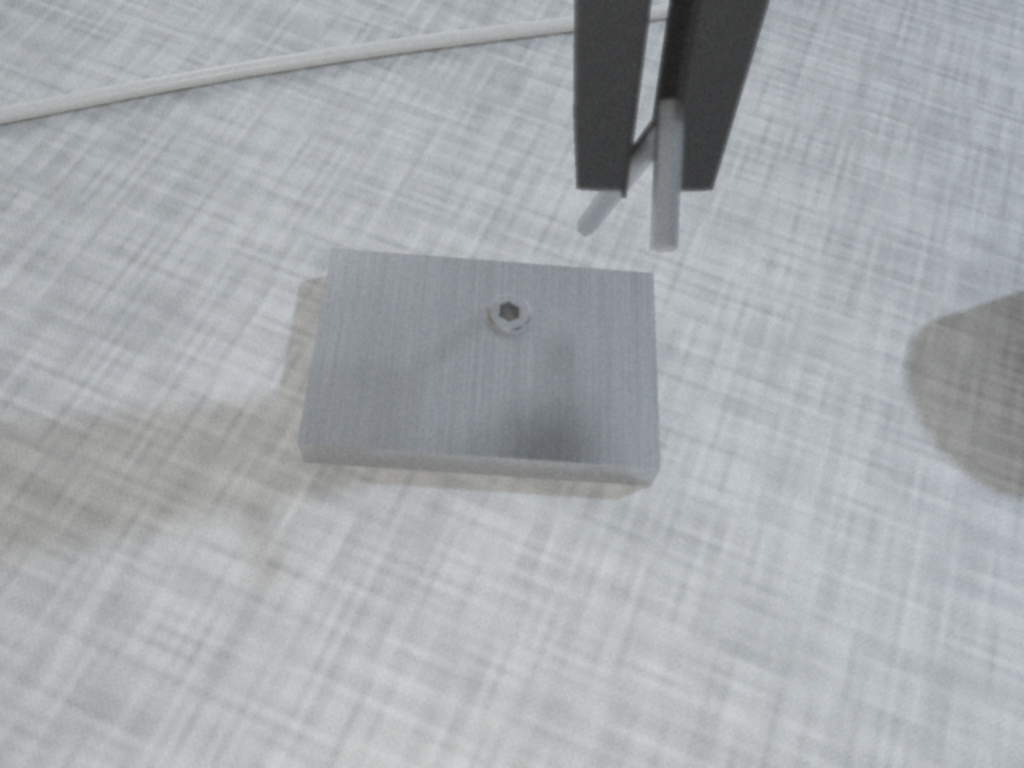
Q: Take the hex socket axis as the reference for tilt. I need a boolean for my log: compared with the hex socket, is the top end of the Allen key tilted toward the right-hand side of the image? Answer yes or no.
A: yes
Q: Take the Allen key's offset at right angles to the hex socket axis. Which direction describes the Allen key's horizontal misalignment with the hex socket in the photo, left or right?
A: Right
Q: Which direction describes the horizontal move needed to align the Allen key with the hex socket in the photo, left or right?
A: Left
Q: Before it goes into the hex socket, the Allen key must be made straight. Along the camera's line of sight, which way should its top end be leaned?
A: Away from the camera
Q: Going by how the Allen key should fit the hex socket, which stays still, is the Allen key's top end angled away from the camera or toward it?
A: The top end is angled 21 degrees toward the camera.
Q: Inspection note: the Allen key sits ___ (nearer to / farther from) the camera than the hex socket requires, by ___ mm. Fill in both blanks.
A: Farther from, 7 mm
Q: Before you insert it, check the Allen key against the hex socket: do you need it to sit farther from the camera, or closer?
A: Closer
